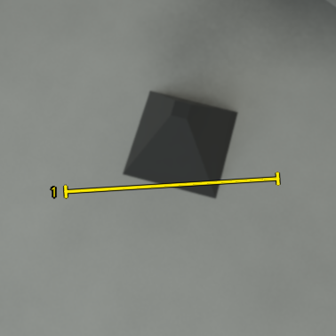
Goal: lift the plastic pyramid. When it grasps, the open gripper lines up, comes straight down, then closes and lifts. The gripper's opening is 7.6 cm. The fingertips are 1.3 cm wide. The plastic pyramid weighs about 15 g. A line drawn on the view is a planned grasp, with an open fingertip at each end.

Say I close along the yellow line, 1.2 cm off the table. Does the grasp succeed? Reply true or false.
false
